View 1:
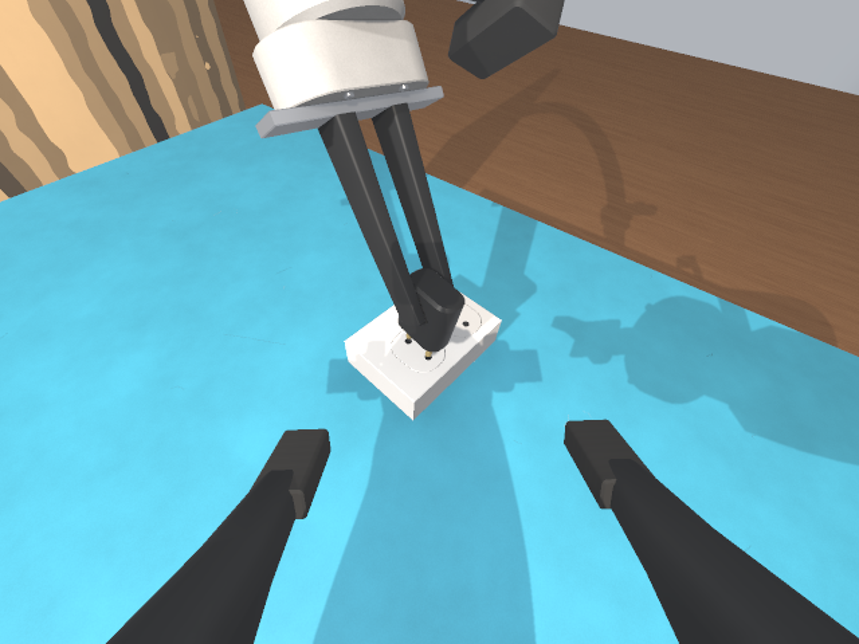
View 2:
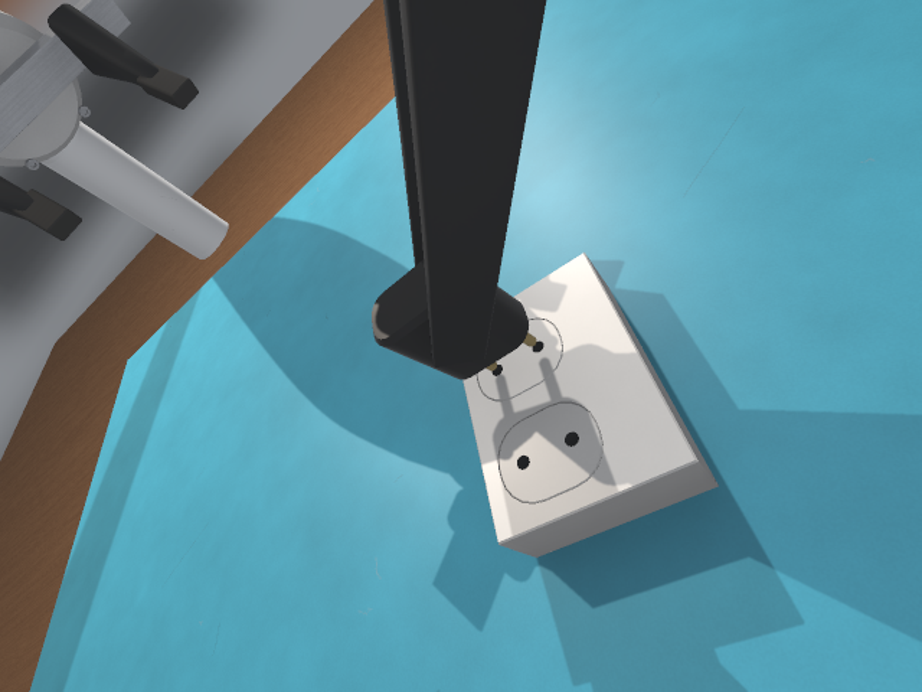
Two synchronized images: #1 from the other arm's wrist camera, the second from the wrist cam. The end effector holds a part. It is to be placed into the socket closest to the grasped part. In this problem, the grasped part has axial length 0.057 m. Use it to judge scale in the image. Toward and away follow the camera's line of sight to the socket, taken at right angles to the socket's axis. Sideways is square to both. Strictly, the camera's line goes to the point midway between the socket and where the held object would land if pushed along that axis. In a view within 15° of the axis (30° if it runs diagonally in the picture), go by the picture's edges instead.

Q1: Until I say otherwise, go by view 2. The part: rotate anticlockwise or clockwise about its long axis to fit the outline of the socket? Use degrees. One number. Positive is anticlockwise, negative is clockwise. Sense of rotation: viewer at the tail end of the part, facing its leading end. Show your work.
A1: Across its leading end, its midline runs from (489, 368) to (536, 339)
Matched to the socket, that would run from (489, 369) to (536, 338)
So it's rolled about 2° clockwise
Final answer: +2
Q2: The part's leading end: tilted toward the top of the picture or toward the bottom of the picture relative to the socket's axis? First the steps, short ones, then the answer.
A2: Leading end at (512, 354)
50 mm back along its center line: (423, 305)
If it were straight, that would be at (432, 284)
The difference has a component of 21.6 px toward the bottom of the picture
At about 3.17 px/mm, that's 21.6 / 3.17 = 6.8 mm
Its tail end leans asin(6.8 / 50) = 8° that way, so its leading end points toward the top of the picture
Final answer: Up
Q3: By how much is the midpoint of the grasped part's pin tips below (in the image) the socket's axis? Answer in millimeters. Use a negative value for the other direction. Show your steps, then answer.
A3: Leading end at (512, 354), socket at (517, 358)
Gap along the axis ≈ 3.8 mm
Pushed straight in, it lands at (517, 358)
Its miss has a component of 0.1 px toward the top of the picture
Scale that way ≈ 2.55 px/mm
Offset = 0.1 / 2.55 = 0.0 mm
Final answer: 0.0
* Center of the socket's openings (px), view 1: (418, 348)
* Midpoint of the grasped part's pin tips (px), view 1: (418, 345)
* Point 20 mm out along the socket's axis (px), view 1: (419, 331)
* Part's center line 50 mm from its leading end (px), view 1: (434, 295)
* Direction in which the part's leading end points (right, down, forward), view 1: [-0.21, 0.63, 0.75]
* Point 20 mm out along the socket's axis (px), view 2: (489, 334)
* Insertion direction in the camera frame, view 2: [0.58, 0.46, 0.68]
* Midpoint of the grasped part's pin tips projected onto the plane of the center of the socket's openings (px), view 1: (418, 348)
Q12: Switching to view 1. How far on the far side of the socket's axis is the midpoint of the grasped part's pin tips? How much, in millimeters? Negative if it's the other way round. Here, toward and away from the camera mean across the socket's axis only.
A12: 0.0
